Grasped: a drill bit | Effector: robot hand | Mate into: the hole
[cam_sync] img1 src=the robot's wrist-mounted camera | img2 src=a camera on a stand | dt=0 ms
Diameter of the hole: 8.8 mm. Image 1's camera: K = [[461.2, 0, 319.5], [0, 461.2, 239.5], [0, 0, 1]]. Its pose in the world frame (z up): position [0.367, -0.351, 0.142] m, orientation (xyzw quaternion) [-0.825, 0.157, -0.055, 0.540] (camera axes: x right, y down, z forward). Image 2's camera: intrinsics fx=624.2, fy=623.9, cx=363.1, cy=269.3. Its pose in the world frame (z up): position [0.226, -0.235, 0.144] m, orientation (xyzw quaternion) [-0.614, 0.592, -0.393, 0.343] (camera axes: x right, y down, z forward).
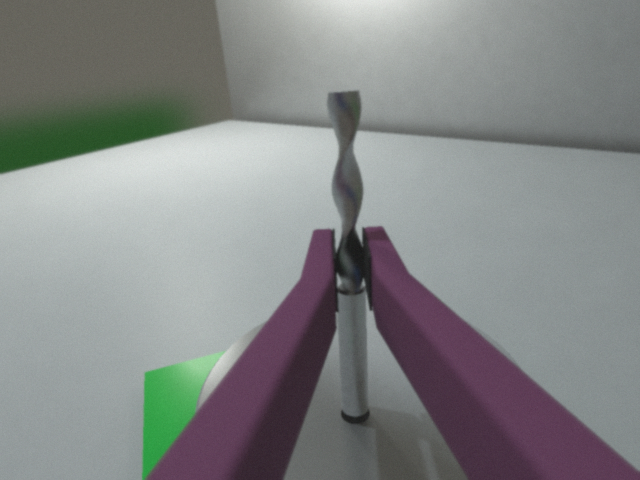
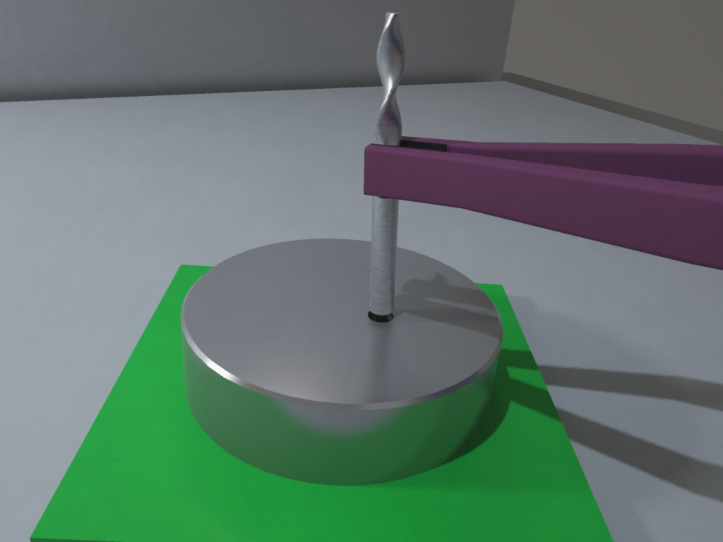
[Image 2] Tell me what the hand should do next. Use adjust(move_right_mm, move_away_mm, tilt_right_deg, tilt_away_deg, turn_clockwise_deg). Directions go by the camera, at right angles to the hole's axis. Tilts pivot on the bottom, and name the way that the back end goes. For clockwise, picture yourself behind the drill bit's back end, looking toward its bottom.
adjust(-0.1, 0.0, 3, -2, 0)

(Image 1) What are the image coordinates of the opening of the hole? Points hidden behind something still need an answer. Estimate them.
(355, 412)

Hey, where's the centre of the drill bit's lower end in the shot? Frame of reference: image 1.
(355, 409)

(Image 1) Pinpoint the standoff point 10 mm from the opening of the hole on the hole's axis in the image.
(353, 387)

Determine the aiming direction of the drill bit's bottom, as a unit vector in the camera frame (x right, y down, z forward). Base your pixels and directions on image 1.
[0.06, 0.94, 0.35]

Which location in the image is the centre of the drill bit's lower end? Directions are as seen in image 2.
(381, 311)

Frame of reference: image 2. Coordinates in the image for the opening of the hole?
(380, 315)

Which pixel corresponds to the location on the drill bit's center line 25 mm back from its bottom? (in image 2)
(384, 241)

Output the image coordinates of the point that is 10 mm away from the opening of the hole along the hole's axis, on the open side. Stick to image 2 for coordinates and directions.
(383, 289)

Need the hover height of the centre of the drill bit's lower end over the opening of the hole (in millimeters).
1.7 mm

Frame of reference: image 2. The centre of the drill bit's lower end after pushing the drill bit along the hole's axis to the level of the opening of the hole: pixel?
(381, 315)

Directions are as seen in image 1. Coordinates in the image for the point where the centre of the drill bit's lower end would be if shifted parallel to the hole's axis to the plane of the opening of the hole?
(355, 413)

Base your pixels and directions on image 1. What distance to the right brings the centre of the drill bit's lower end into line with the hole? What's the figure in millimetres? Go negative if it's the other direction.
-0.1
